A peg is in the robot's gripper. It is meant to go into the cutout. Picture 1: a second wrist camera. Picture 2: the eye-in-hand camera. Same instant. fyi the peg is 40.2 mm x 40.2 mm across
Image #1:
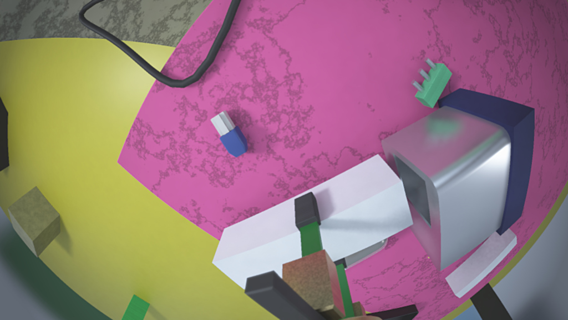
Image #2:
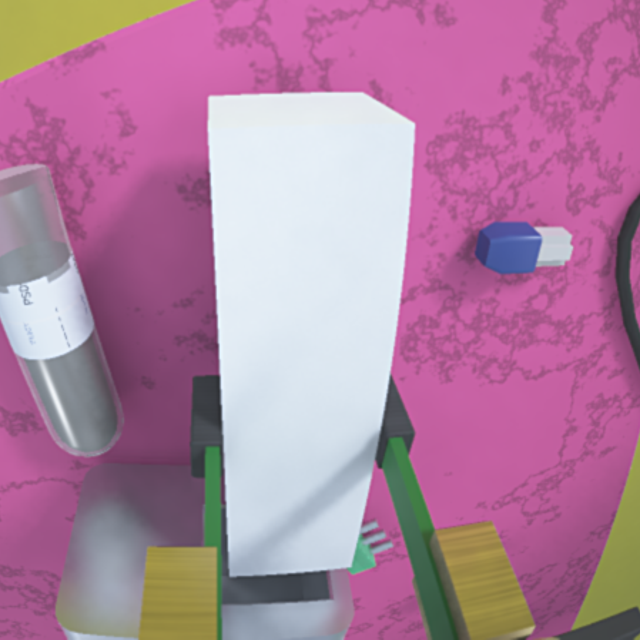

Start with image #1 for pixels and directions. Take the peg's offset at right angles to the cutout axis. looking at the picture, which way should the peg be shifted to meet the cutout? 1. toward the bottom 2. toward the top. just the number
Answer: 1

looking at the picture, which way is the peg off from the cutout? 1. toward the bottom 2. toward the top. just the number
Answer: 2

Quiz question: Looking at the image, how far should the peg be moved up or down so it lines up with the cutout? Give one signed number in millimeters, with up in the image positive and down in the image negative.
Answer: -7.2 mm

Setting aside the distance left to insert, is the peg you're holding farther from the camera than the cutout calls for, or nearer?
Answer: Nearer

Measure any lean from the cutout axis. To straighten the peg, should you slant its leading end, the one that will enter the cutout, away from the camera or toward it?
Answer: away

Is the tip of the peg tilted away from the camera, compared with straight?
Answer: No
